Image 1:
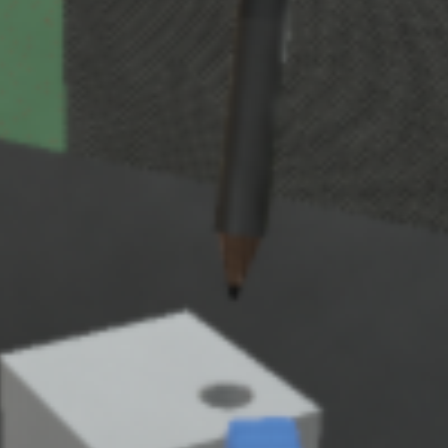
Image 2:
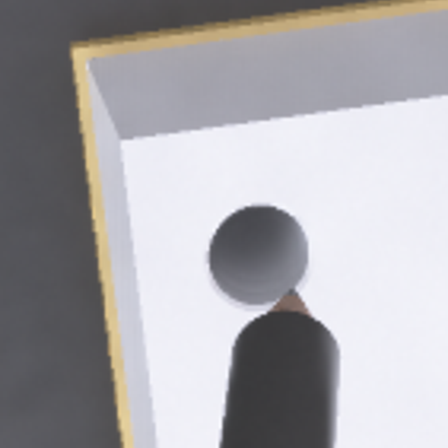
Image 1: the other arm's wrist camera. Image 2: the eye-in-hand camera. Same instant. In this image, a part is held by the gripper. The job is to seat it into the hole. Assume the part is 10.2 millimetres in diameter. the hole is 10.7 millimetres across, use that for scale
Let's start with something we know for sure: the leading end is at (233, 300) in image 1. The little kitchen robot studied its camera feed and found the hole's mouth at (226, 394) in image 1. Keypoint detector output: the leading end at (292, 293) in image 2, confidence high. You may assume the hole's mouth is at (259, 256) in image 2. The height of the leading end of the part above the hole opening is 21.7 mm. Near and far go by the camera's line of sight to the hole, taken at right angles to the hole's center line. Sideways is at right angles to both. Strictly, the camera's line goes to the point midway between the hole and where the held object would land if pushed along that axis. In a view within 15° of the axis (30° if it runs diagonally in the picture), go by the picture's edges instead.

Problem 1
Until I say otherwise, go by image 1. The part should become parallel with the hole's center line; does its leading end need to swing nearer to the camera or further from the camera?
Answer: further
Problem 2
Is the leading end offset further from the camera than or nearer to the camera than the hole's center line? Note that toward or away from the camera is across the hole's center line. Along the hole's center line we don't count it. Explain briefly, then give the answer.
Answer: Image 1: leading end at (233, 300), hole at (226, 394)
Image 2: leading end at (292, 293), hole at (259, 256)
Let g be the gap along the axis, d the offset away from image 1's camera, and s the offset to the right in image 1
s ≈ 0.9 mm
In image 1 it looks 18.2 mm out along the axis: 0.88 g + 0.47 d = 18.2
In image 2 it looks 1.0 mm across the axis (right is positive): -0.82 d - 0.57 s = 1.0
Solving: g = 21.7 mm, d = -1.8 mm
Answer: nearer
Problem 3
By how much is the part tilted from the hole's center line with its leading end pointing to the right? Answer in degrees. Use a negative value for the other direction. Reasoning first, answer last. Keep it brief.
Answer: Leading end at (233, 300)
50 mm back along its center line: (260, 39)
If it were straight, that would be at (239, 46)
The difference has a component of 21.2 px to the right
At about 5.46 px/mm, that's 21.2 / 5.46 = 3.9 mm
Its rear end leans asin(3.9 / 50) = 4° that way, so its leading end points to the left
Answer: -4
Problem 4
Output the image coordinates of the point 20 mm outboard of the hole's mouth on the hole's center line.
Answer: (228, 304)
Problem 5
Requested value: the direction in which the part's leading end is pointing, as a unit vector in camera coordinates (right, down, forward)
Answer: [-0.09, 0.99, 0.12]
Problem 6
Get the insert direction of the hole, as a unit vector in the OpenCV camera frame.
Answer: [0.01, 0.92, 0.38]
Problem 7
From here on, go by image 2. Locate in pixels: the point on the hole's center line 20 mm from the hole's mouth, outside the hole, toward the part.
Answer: (288, 309)
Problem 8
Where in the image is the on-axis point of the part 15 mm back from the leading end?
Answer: (284, 369)
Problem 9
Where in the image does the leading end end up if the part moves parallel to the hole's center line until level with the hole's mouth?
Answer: (260, 237)
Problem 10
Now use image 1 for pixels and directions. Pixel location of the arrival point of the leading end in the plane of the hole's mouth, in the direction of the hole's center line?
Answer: (230, 399)
